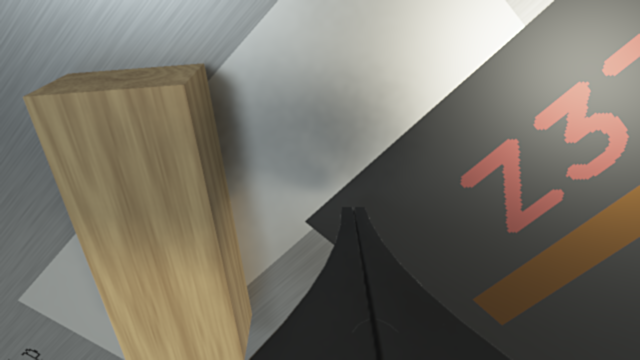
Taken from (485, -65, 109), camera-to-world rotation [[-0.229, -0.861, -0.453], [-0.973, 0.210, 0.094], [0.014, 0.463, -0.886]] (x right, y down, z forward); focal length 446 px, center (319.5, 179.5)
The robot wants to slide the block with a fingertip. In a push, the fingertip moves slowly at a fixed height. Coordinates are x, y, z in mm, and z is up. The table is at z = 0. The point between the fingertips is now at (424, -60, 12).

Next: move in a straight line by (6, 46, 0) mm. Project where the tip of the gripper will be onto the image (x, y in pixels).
(174, 232)

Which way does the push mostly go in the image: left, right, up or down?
left

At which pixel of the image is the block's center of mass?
(163, 230)

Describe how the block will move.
It slides along with almost no turn.

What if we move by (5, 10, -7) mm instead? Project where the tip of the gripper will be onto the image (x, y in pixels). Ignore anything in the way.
(309, 193)
